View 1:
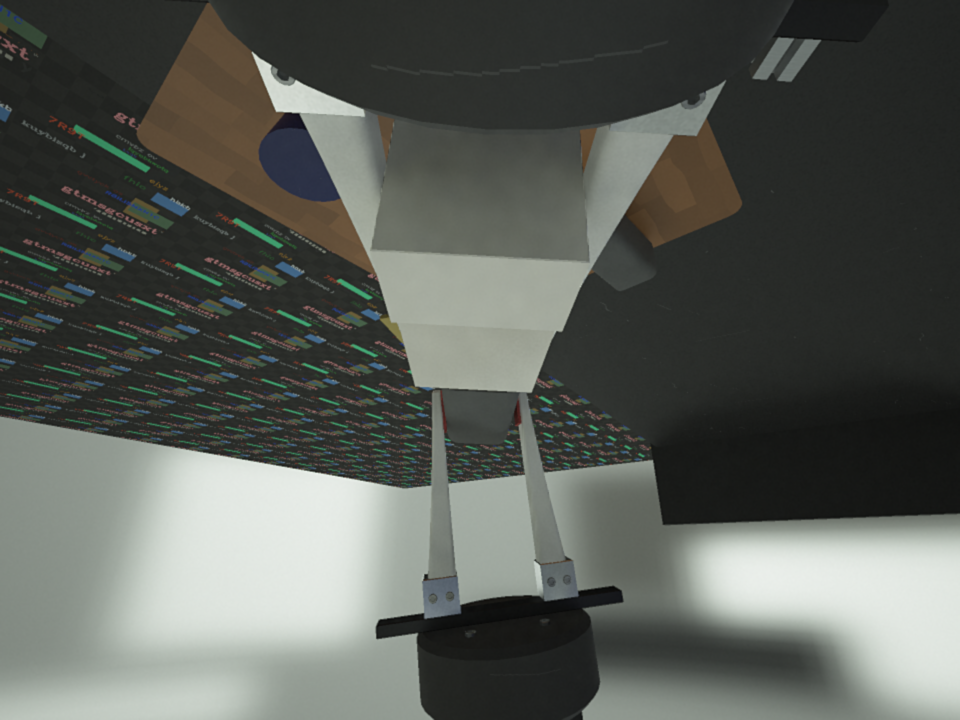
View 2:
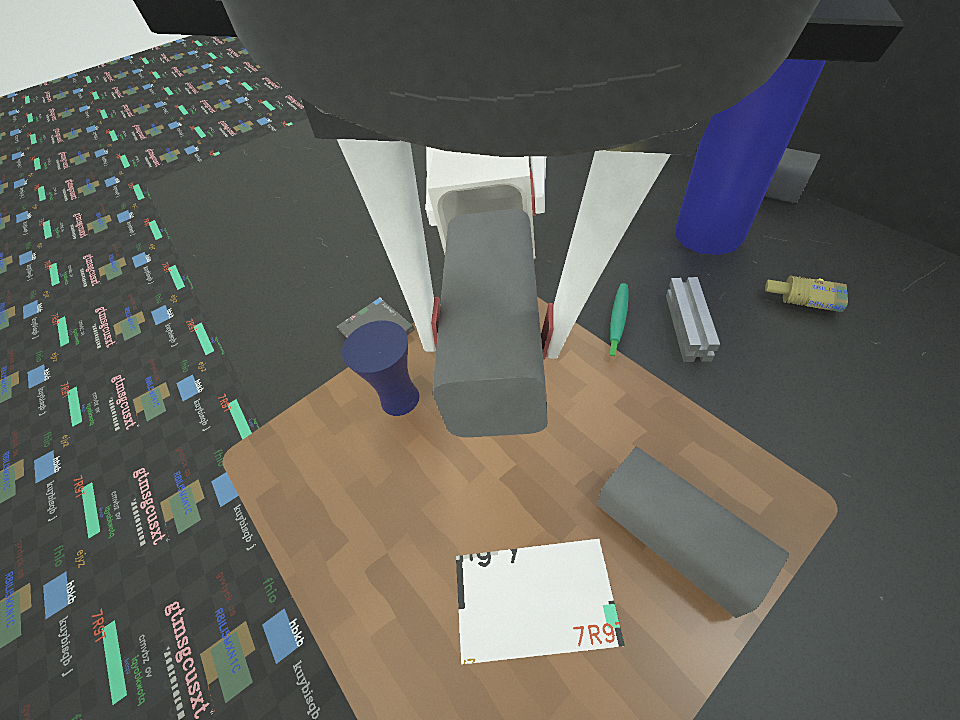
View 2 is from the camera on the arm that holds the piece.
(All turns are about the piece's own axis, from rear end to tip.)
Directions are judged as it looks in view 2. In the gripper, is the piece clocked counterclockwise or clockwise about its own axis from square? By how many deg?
Counterclockwise, 9°
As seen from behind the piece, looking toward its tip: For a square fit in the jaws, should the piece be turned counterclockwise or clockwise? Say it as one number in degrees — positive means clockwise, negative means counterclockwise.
9
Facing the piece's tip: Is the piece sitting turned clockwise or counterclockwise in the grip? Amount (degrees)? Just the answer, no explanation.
Clockwise, 9°
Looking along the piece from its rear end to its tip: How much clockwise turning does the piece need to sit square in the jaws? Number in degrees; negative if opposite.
9
